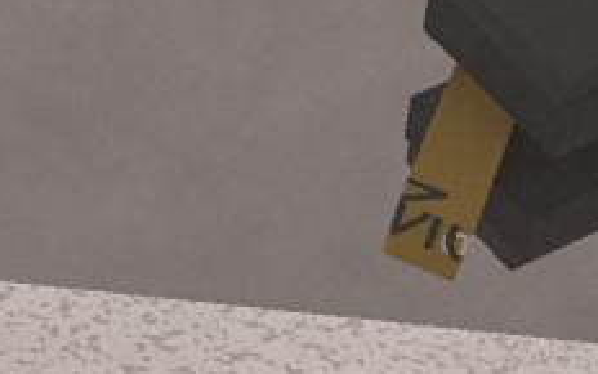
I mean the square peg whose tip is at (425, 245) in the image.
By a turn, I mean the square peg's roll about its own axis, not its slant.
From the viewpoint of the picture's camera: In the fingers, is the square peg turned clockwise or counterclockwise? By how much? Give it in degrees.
Clockwise, 6.3 degrees
